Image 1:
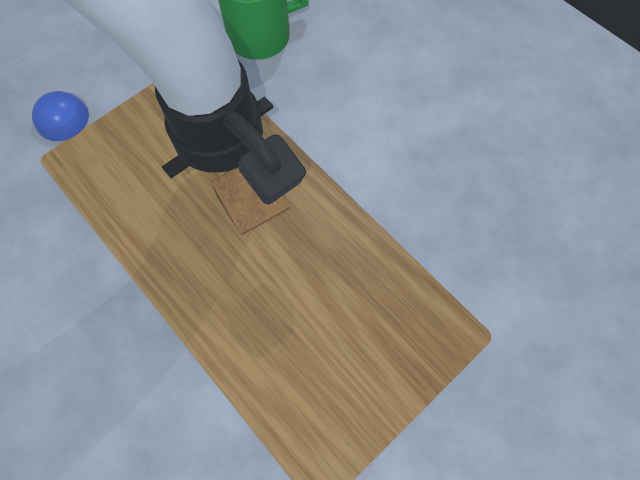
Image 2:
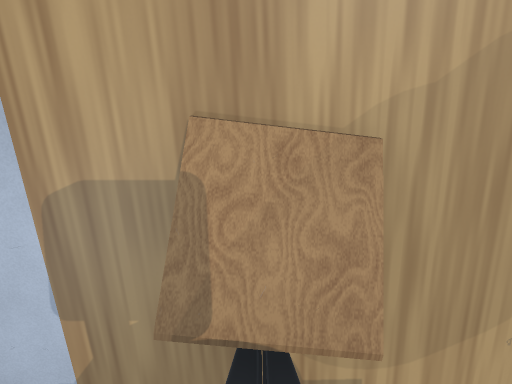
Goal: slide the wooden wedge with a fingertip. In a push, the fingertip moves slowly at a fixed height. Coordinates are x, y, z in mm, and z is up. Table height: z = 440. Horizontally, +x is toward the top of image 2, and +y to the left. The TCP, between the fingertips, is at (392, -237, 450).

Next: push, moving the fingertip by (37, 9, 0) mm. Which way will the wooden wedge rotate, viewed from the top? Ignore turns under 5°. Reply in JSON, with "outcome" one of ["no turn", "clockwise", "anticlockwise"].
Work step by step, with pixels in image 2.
The push goes from (261, 348) to (233, 248).
In image 2, it goes mostly up.
The center of mass is at (273, 243).
The push's line passes left of the center of mass.
Pushing up, left of the center of mass, turns it clockwise.
Answer: {"outcome": "clockwise"}
